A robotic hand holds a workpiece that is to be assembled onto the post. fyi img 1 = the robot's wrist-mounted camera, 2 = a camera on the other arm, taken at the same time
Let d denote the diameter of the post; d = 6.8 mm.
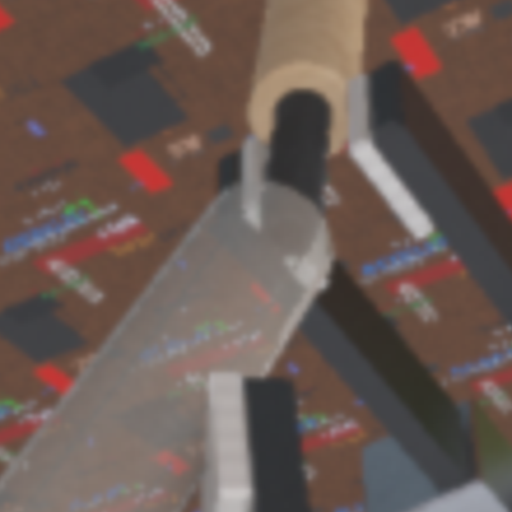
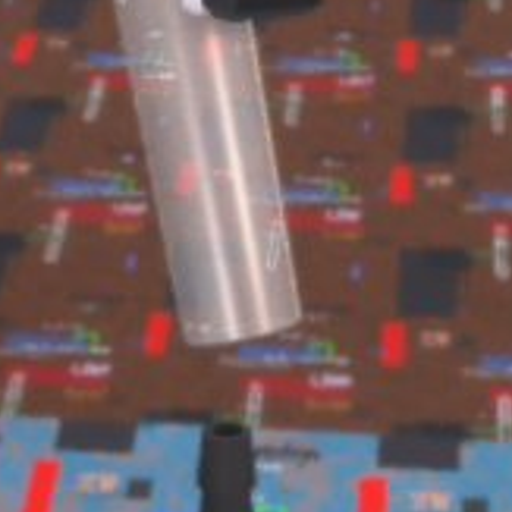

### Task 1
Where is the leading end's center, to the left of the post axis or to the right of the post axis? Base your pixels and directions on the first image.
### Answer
Left

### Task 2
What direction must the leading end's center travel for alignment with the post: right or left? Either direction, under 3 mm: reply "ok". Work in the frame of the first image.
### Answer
ok

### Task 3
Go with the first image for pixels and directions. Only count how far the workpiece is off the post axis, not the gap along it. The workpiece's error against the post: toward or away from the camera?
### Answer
Toward

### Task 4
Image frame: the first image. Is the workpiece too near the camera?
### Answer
Yes
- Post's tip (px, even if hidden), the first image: [288, 235]
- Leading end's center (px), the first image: [268, 240]
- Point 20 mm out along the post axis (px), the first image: [273, 352]
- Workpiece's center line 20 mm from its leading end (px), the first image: [190, 353]
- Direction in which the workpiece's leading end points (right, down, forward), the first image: [0.38, -0.57, 0.73]
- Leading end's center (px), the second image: [243, 331]
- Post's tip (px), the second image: [226, 430]
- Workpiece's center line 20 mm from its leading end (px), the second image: [205, 131]
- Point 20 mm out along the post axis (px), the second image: [226, 240]
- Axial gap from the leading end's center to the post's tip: 0.0093 m
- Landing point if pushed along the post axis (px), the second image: [242, 413]
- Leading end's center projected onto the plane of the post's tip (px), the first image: [275, 190]
